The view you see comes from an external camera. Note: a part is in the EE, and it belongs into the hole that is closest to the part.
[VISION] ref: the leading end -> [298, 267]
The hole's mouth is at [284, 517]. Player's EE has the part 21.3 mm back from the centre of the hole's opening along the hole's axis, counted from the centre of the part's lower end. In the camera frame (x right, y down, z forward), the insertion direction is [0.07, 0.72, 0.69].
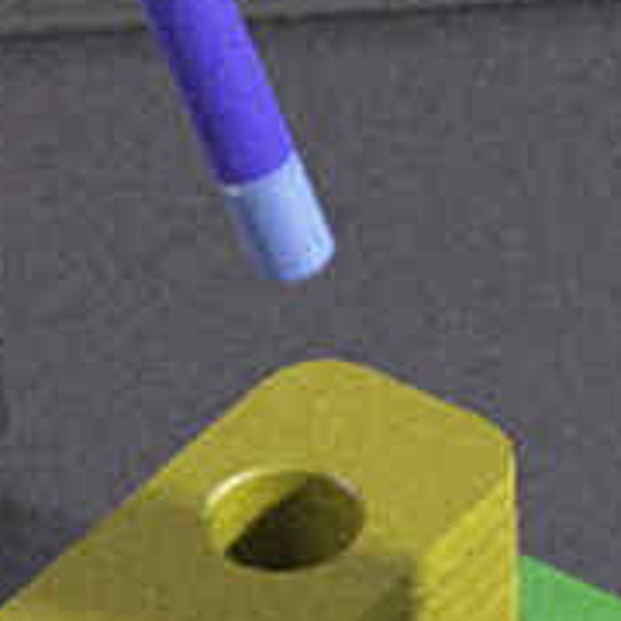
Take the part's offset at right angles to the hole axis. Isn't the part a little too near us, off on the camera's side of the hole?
No

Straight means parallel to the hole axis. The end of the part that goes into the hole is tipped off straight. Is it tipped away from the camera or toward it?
toward

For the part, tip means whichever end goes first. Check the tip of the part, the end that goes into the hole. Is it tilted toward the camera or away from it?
Toward the camera

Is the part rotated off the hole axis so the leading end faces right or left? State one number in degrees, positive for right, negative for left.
16

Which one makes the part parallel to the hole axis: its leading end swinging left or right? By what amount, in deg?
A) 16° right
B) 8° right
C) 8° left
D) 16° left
D

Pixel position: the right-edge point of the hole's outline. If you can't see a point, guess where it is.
[361, 511]

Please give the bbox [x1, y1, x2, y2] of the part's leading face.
[270, 250, 325, 284]

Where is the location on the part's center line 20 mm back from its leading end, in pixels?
[215, 70]

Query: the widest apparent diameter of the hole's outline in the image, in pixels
155 px

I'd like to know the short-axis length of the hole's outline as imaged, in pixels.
101 px

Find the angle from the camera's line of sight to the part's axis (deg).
62°

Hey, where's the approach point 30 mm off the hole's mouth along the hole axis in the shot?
[263, 244]

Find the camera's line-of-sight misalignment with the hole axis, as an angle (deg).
49°

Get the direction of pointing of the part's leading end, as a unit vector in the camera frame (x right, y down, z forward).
[0.36, 0.76, 0.54]

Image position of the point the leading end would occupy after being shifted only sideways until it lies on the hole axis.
[269, 326]

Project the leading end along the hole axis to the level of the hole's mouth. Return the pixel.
[311, 457]
